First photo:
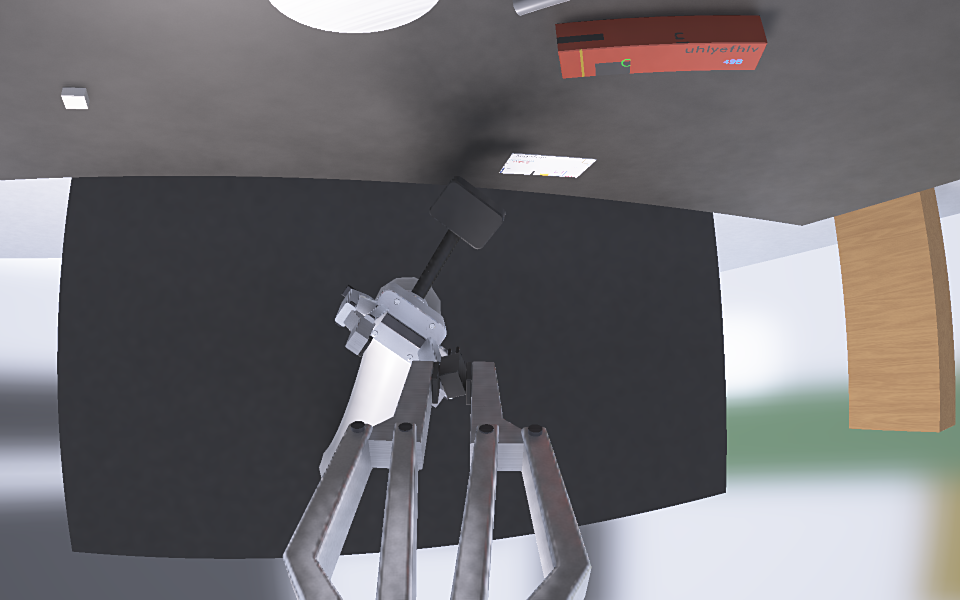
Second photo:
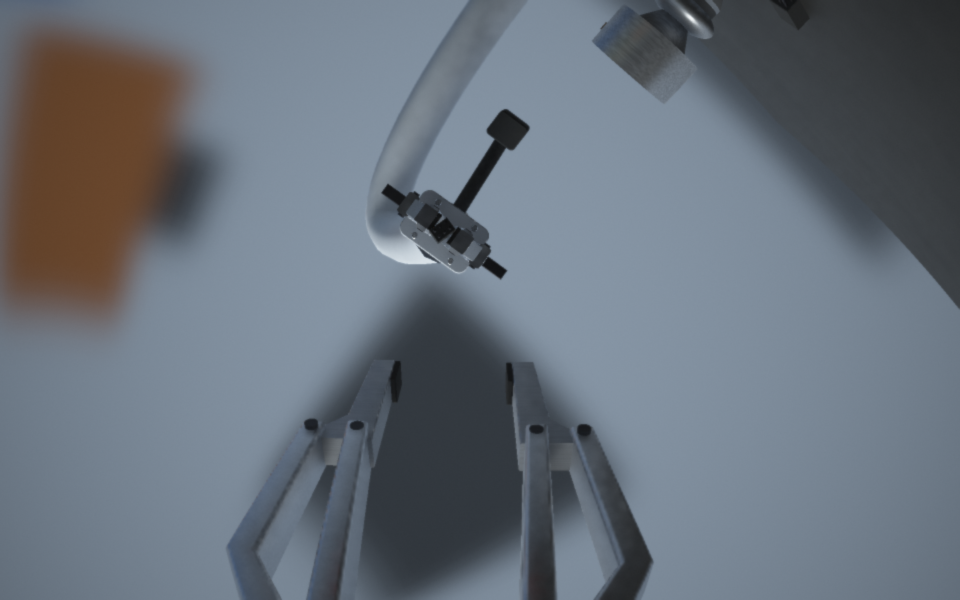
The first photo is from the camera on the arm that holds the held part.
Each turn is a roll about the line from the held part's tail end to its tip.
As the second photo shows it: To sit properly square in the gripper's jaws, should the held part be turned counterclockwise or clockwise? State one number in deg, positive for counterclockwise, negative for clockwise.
17
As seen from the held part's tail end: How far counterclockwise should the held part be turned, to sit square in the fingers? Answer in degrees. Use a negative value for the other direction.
-17
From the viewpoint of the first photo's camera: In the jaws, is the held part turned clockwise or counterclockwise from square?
Counterclockwise
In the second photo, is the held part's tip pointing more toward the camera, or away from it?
Toward
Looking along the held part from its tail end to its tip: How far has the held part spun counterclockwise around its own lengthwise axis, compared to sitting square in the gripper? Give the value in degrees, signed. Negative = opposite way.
17
